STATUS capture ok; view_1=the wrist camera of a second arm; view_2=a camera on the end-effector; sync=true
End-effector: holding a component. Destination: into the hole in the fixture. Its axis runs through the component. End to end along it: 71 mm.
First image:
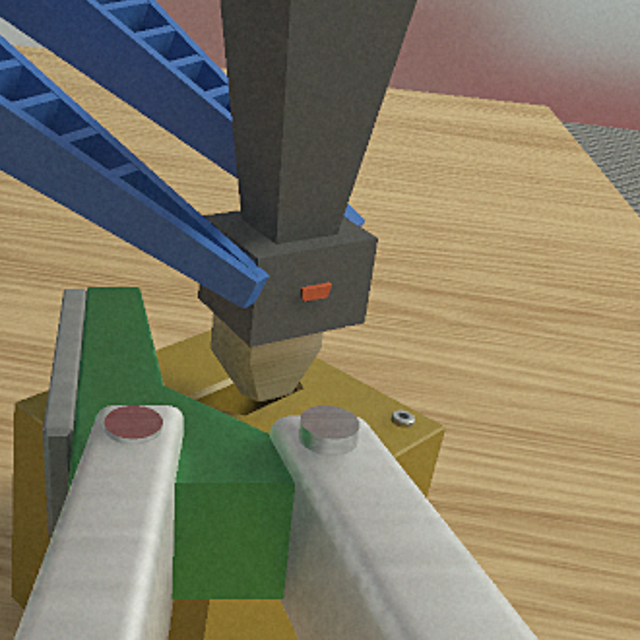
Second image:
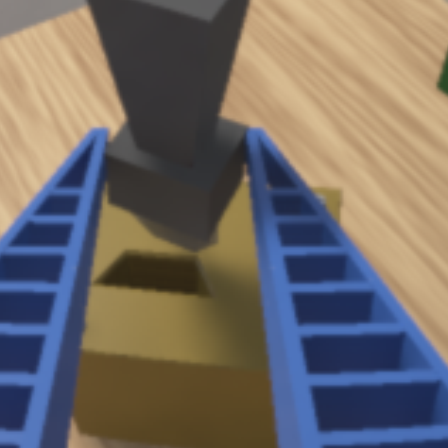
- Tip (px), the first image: [270, 393]
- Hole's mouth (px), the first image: [254, 388]
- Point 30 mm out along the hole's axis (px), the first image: [277, 238]
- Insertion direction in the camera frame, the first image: [-0.07, 0.89, 0.45]
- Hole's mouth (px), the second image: [157, 272]
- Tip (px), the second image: [177, 239]
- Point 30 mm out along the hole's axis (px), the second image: [146, 179]
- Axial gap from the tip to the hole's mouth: 4 mm
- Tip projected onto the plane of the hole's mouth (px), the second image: [178, 249]
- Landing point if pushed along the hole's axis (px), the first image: [267, 411]
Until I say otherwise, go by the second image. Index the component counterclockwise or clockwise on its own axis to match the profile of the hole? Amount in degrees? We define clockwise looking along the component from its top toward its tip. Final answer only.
Counterclockwise, 17 degrees
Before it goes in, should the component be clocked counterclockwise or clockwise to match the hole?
counterclockwise
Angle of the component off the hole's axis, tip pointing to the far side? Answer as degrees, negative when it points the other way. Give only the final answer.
2
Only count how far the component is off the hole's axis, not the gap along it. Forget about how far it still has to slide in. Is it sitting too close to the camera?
No
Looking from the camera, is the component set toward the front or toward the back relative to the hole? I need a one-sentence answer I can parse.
It is set toward the back.
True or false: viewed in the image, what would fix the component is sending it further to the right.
False
